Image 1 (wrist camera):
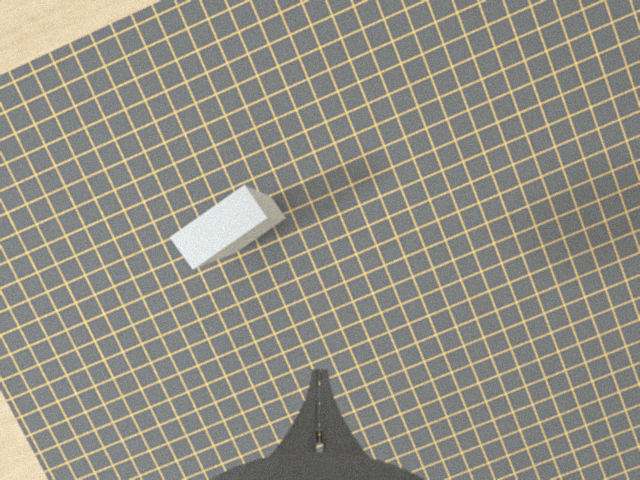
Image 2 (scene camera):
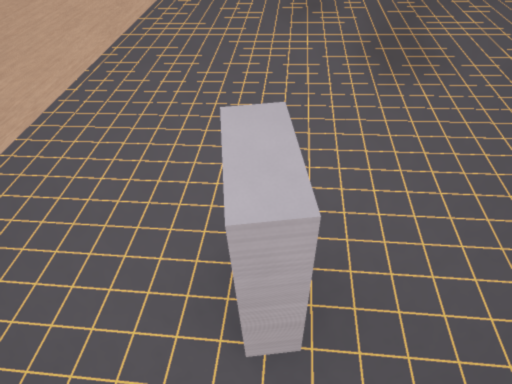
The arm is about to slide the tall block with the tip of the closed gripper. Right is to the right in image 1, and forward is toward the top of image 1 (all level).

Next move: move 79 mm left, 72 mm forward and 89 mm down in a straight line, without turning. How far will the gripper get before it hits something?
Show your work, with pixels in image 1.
Path of the gripper's tip: (320, 373) to (217, 218)
Height above the table: 159 mm to 70 mm
After 102 mm, a finger hits the tall block at (230, 243).
Answer: About 102 mm
